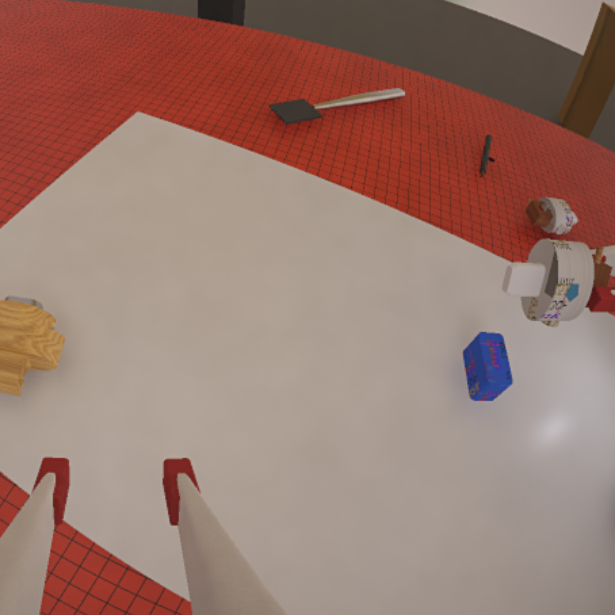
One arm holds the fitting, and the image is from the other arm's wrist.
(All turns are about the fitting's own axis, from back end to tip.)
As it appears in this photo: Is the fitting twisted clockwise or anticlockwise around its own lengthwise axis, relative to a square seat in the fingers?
anticlockwise

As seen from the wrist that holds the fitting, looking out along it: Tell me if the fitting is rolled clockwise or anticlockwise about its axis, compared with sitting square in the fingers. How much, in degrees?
27 deg clockwise

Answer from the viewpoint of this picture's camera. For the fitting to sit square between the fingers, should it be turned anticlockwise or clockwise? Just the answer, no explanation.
clockwise

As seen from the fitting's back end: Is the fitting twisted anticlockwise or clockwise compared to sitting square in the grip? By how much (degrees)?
27 deg clockwise
